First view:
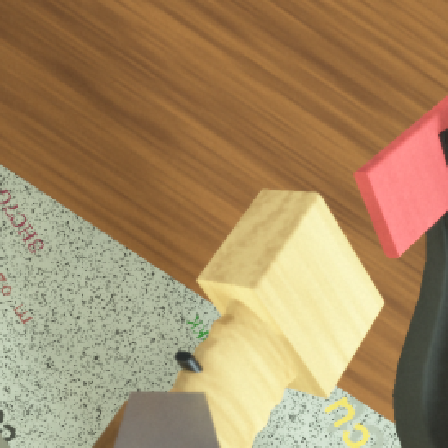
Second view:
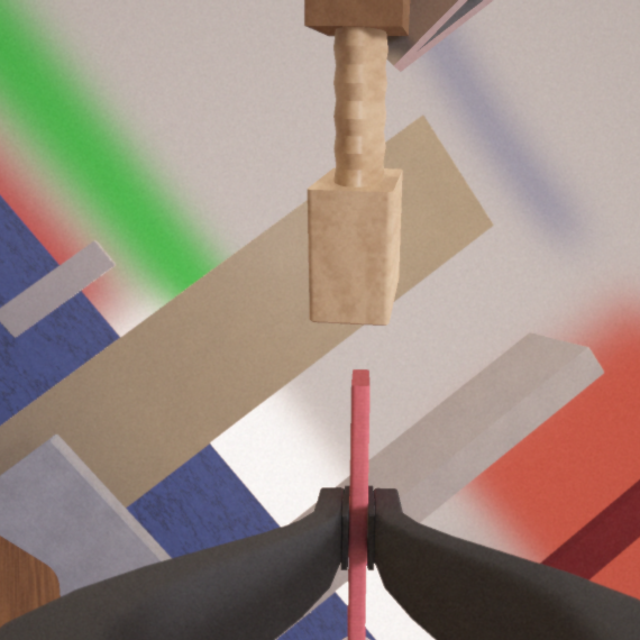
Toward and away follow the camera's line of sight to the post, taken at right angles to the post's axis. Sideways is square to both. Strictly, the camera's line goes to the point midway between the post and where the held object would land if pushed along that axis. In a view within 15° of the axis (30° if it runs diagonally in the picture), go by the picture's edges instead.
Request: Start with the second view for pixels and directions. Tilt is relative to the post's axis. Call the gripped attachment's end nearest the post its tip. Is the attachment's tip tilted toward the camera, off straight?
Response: No.
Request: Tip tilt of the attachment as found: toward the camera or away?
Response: As found, the tip is tilted 16° away from the camera.
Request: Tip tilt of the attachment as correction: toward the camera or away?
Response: As correction, the tip should be tilted 16° toward the camera.
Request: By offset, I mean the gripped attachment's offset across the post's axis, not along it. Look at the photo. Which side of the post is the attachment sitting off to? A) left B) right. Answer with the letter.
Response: A
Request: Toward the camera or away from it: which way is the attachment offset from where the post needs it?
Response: Away
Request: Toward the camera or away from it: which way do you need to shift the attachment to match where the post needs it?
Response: Toward
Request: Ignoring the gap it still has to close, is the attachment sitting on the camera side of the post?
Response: No
